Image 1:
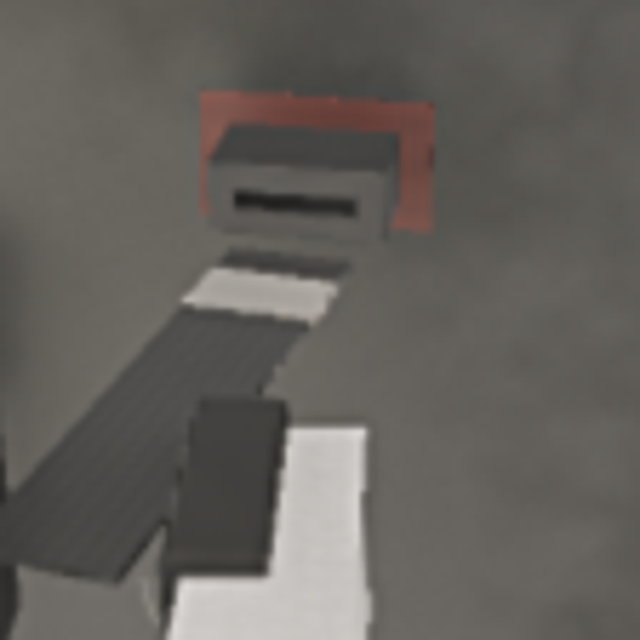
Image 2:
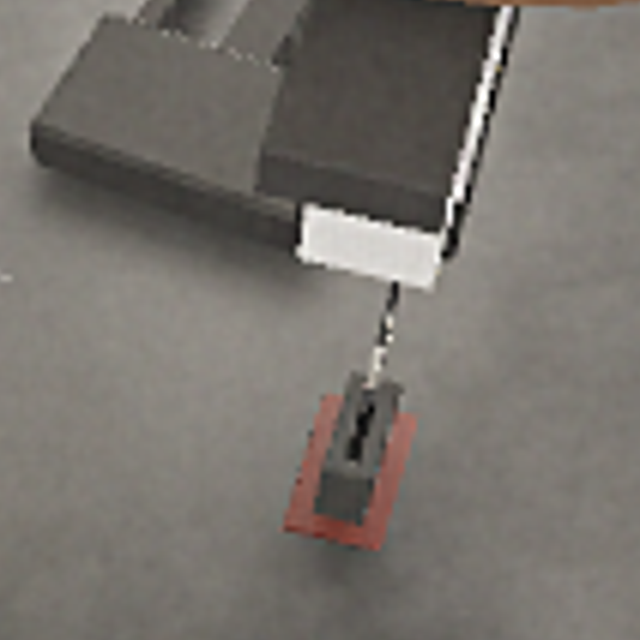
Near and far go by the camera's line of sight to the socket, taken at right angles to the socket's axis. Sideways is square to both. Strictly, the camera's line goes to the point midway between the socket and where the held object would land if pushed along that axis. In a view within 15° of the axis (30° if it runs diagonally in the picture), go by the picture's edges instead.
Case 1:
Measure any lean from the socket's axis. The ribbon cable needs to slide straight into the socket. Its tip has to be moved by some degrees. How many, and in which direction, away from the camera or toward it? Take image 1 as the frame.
4 degrees, away from the camera.
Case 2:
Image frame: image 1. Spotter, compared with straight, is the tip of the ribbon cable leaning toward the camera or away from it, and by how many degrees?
Toward the camera, 4°
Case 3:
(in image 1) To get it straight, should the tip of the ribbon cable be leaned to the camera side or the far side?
Lean it 4° to the far side.
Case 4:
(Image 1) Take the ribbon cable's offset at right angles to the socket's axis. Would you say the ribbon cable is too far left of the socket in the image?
No
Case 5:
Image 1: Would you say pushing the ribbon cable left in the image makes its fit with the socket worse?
No
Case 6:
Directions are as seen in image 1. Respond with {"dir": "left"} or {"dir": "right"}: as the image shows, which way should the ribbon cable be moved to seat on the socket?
{"dir": "left"}
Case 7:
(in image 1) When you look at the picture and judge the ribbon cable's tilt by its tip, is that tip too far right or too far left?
The tip is too far right.
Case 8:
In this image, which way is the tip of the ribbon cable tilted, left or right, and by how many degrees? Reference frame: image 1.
Right, 8 degrees
